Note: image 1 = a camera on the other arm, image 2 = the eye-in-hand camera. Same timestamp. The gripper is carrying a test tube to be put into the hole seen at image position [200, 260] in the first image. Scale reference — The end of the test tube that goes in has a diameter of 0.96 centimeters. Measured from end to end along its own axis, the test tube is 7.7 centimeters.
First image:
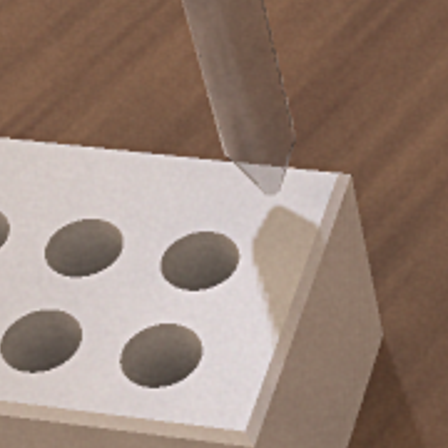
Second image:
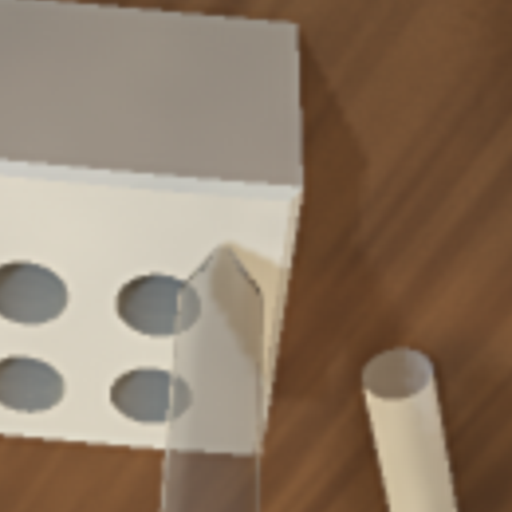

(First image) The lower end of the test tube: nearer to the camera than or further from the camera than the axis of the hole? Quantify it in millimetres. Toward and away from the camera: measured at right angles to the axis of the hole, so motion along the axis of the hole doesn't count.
7 mm further

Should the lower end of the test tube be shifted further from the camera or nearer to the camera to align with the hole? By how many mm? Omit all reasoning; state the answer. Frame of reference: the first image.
7 mm nearer

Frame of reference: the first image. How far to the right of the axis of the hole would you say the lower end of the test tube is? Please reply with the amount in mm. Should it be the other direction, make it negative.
12

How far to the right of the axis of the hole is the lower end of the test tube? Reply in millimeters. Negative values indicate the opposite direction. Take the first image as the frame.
12
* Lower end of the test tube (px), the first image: (271, 189)
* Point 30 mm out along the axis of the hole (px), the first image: (147, 92)
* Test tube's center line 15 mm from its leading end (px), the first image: (249, 104)
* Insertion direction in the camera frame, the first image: [0.04, 0.60, 0.80]
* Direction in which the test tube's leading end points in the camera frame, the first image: [0.05, 0.63, 0.78]
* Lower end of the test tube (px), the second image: (223, 253)
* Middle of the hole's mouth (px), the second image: (158, 306)
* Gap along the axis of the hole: 3 mm
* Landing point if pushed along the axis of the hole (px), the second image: (223, 239)
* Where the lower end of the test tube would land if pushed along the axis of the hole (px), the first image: (274, 202)

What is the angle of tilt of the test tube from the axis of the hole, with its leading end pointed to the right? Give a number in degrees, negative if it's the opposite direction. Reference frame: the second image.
1
